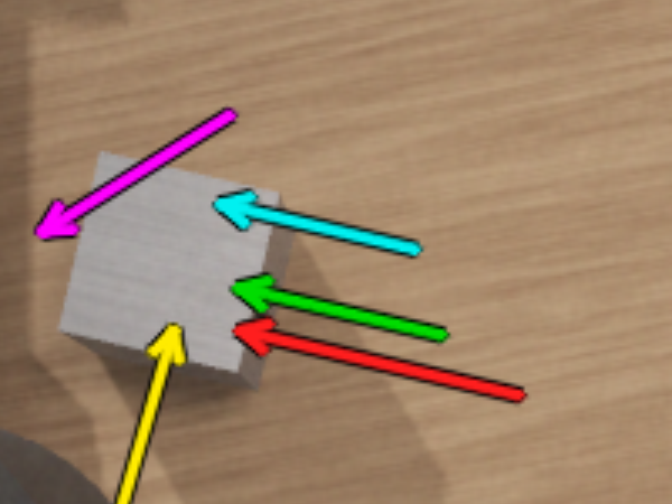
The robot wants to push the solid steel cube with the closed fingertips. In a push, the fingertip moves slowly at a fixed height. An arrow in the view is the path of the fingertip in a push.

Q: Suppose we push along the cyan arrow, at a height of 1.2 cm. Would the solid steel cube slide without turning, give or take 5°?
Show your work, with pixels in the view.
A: The push goes from (414, 249) to (221, 204).
In the view, it goes mostly left.
The center of mass is at (183, 277). Projected to the push's height, it's at (186, 280).
The push's line passes above the center of mass.
Pushing left, above the center of mass, turns it counterclockwise.
Answer: No
